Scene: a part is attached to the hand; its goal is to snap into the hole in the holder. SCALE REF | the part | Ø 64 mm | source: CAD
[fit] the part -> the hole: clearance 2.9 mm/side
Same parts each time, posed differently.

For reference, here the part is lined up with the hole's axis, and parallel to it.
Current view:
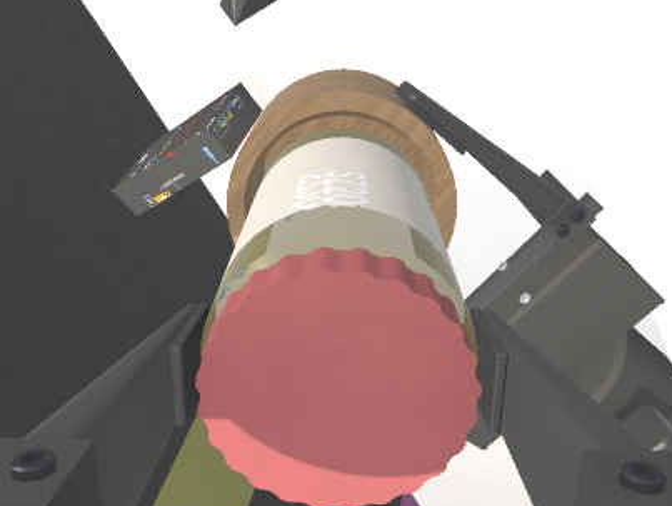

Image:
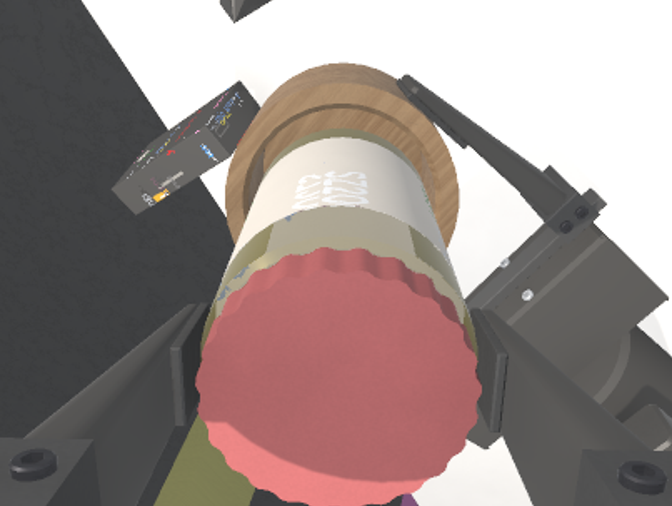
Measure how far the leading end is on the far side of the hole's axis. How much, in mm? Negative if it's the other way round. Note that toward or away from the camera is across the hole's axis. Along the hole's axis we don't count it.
2.9
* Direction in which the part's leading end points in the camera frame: [0.02, -0.48, 0.88]

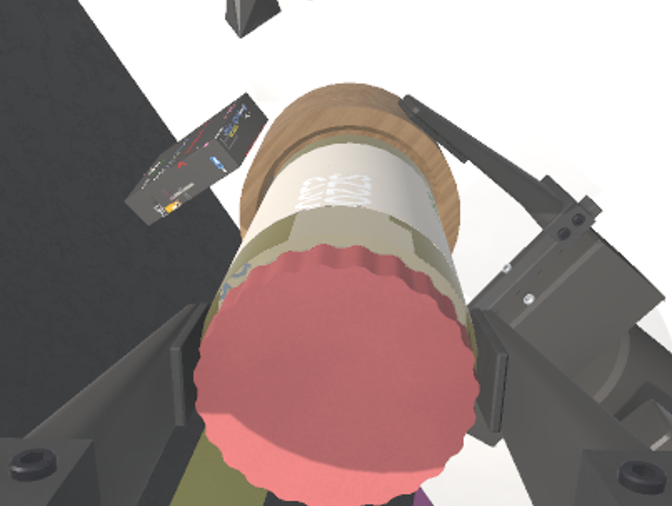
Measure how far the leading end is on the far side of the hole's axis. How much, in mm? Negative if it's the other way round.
-4.3
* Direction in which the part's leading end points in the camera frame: [0.05, -0.45, 0.89]

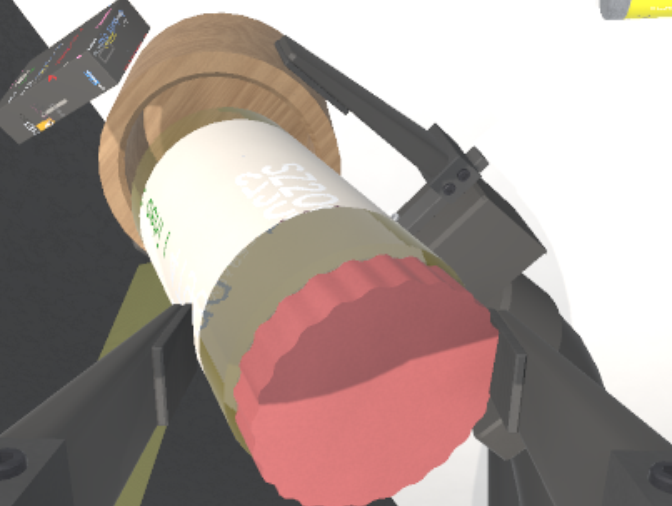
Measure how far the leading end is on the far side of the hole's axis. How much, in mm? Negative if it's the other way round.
3.3
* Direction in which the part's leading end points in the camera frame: [-0.40, -0.52, 0.75]
